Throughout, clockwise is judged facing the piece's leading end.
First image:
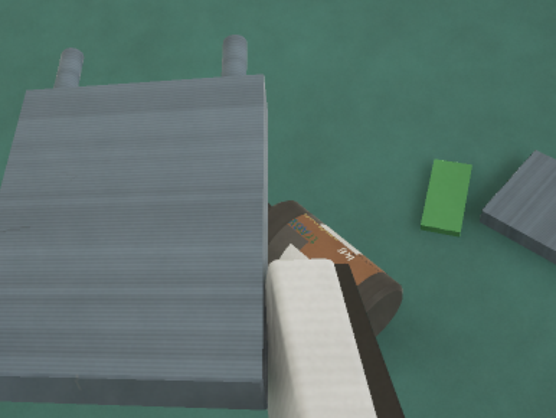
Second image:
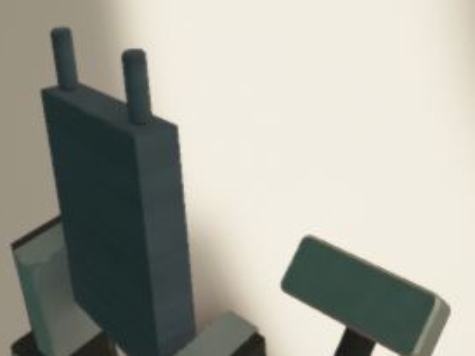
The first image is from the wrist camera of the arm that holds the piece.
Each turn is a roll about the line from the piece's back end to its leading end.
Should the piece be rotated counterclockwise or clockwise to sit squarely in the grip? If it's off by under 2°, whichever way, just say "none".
Counterclockwise

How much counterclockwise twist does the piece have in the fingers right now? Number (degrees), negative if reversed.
-11
